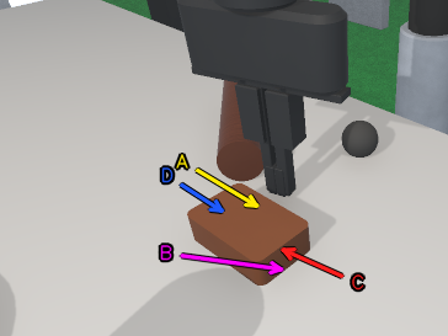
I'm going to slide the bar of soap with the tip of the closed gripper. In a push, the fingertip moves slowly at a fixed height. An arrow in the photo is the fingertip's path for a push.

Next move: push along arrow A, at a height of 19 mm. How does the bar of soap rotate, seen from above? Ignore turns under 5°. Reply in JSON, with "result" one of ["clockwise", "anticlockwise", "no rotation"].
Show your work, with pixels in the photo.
The push goes from (197, 170) to (256, 205).
In the photo, it goes mostly right.
The center of mass is at (249, 230). Projected to the push's height, it's at (247, 224).
The push's line passes above the center of mass.
Pushing right, above the center of mass, turns it clockwise.
Answer: {"result": "clockwise"}
